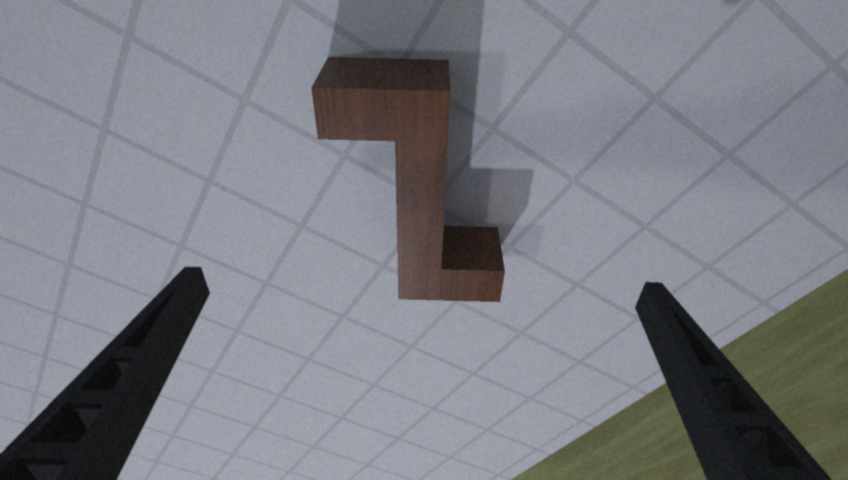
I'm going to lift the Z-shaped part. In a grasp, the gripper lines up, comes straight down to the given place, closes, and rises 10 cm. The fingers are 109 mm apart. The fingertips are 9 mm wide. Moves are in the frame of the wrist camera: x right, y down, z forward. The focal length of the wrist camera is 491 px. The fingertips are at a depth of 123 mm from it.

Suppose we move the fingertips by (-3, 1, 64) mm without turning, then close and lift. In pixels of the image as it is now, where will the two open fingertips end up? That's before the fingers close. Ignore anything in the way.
(273, 269) and (559, 279)

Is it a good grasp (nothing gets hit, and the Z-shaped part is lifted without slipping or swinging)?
No
